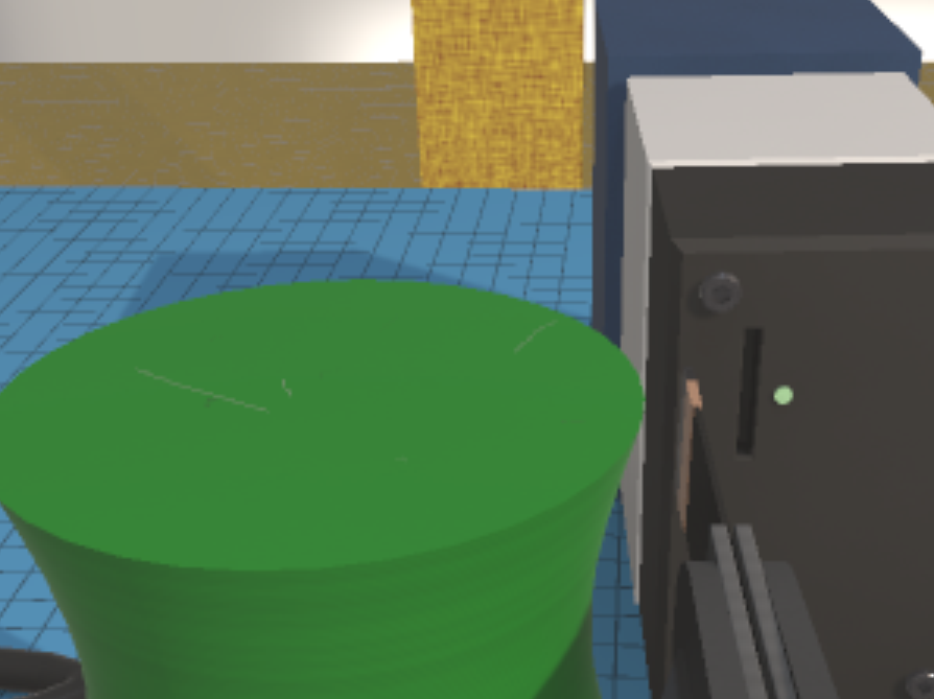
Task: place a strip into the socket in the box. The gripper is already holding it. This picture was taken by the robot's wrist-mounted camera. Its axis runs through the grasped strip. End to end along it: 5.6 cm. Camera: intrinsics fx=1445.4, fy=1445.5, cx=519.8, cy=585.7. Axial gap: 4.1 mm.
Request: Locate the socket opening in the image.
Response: (748, 395)
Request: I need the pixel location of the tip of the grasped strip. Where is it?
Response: (683, 428)
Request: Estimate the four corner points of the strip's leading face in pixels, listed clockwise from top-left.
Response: (683, 366), (692, 366), (684, 488), (675, 488)
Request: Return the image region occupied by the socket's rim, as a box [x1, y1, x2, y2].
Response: [736, 329, 760, 457]
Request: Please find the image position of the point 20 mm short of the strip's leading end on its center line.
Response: (702, 517)
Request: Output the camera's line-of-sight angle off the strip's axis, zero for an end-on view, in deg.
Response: 27.2 degrees
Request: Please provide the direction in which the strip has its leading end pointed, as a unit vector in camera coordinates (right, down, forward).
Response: [0.00, -0.54, 0.84]
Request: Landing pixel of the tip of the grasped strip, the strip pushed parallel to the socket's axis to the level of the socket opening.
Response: (680, 412)
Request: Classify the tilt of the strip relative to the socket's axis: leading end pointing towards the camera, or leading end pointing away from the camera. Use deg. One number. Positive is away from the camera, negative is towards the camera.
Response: -0.1
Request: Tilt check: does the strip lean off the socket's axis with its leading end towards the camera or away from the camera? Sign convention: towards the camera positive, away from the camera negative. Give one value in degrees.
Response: 0.1
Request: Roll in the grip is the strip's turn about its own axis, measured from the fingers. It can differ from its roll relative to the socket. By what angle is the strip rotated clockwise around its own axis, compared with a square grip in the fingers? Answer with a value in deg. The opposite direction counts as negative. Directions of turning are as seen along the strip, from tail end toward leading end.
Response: 0.0
